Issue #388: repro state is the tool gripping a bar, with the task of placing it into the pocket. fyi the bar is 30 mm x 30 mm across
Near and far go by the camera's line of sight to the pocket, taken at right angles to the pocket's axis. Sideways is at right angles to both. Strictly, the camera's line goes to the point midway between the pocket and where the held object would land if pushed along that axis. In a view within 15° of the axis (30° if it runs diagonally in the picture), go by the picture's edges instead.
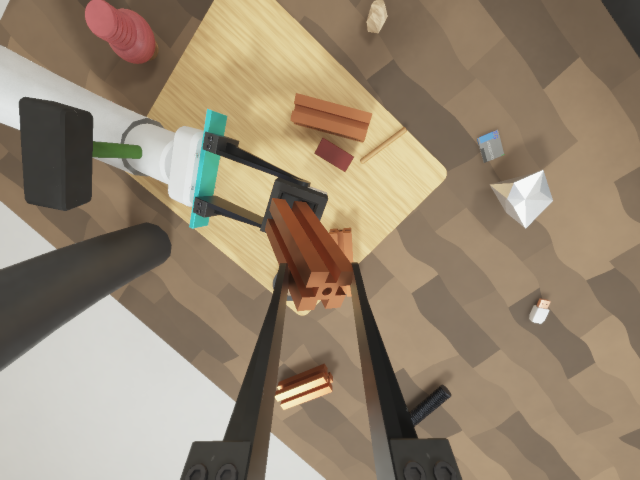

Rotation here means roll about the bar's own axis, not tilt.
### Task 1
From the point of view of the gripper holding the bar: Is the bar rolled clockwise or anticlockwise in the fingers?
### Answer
clockwise
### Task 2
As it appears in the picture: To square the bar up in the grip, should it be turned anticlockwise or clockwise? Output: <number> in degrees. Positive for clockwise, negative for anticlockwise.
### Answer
-18.8
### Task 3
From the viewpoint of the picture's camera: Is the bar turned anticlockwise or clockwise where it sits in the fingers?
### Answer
clockwise
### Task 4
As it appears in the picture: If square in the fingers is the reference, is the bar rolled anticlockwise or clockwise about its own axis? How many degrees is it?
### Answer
18.8° clockwise
